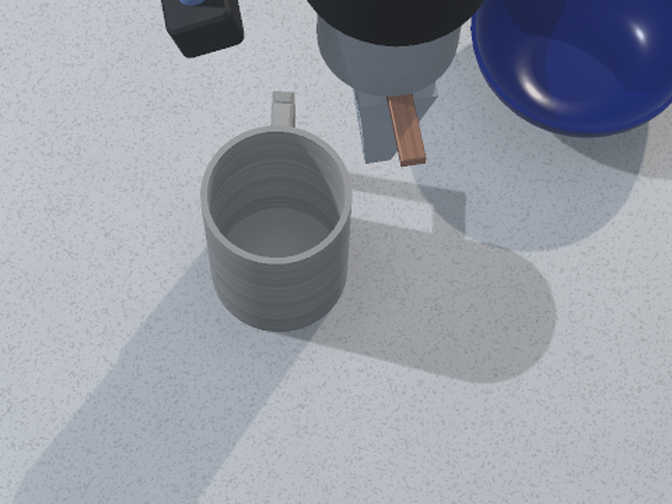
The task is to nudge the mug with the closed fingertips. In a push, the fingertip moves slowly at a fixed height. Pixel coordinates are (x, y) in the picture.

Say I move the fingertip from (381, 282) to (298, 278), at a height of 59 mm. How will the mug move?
It slides, and turns clockwise by about 30° (seen from above).
